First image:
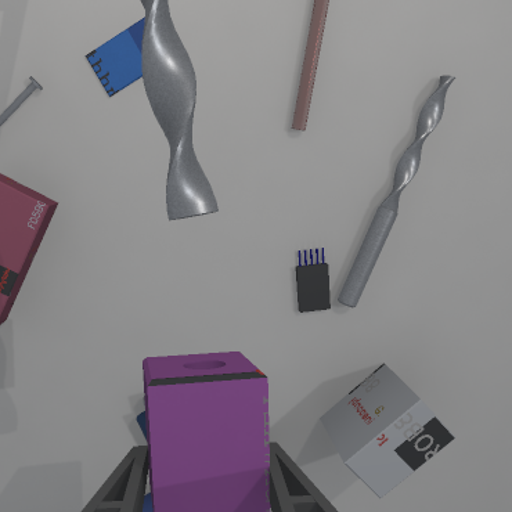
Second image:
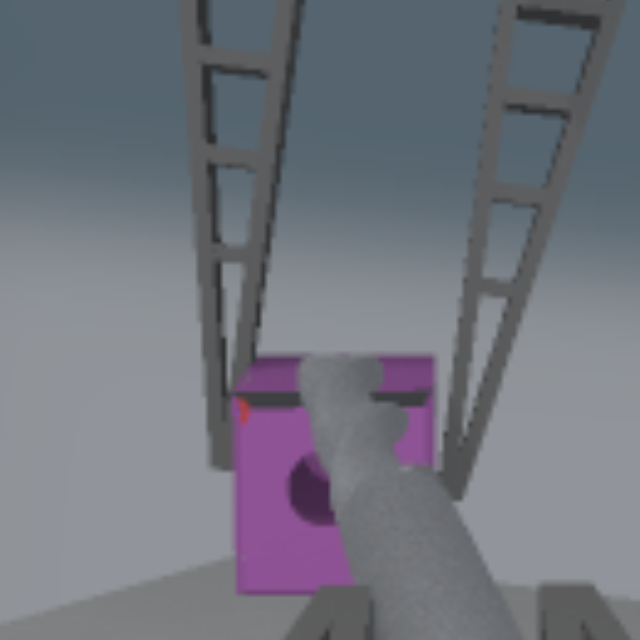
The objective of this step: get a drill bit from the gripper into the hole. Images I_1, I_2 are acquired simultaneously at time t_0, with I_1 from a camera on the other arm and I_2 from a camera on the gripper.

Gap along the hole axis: 29.7 mm
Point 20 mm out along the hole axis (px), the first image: [200, 268]
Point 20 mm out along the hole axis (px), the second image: [315, 528]
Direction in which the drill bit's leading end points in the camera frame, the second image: [-0.15, -0.12, 0.98]

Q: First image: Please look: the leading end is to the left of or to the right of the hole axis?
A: Left

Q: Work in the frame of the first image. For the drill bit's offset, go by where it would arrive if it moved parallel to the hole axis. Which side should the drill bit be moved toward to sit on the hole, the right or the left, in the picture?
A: right

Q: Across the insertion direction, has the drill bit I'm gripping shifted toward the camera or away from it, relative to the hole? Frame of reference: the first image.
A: It has shifted toward the camera.
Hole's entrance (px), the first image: [204, 364]
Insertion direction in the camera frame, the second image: [-0.02, -0.08, 1.00]
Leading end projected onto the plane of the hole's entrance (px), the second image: [352, 334]

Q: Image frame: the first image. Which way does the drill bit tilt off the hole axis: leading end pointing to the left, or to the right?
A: Right

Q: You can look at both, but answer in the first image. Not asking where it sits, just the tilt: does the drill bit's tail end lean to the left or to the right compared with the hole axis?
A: Left
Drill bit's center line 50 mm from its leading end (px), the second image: [391, 507]
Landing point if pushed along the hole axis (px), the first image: [200, 386]
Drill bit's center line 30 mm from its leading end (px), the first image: [160, 30]
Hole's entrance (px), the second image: [326, 488]
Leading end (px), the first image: [193, 215]
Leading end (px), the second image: [339, 375]
